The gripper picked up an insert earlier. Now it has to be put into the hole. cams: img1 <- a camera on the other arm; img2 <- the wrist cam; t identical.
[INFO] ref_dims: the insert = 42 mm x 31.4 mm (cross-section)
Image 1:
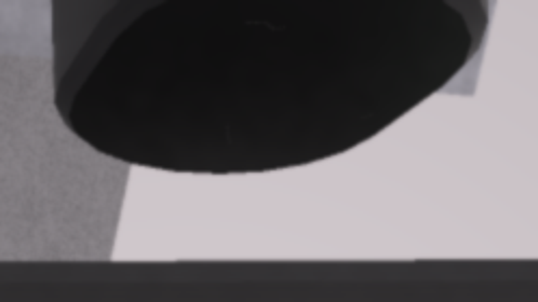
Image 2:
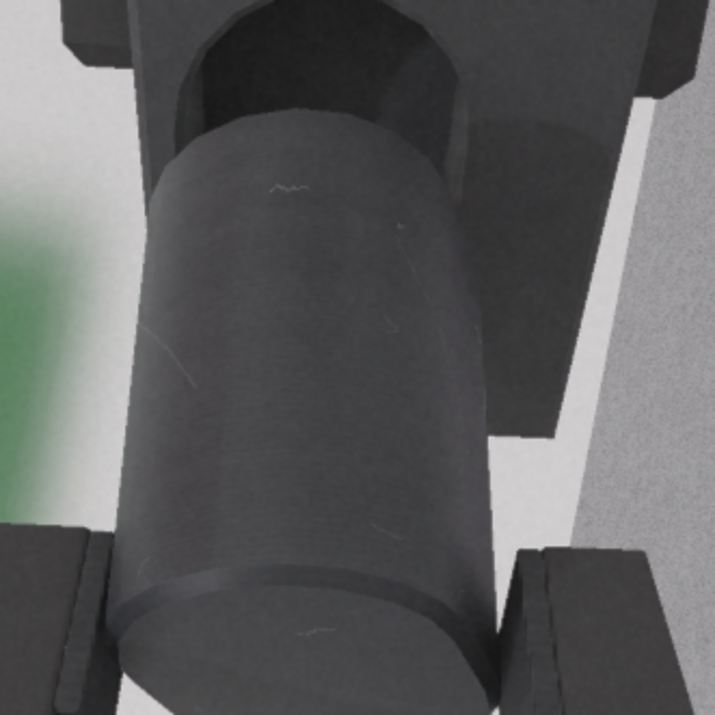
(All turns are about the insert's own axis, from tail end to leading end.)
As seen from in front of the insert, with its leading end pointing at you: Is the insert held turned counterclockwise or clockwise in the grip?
clockwise
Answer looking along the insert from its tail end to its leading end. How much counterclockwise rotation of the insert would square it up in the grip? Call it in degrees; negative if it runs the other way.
-21
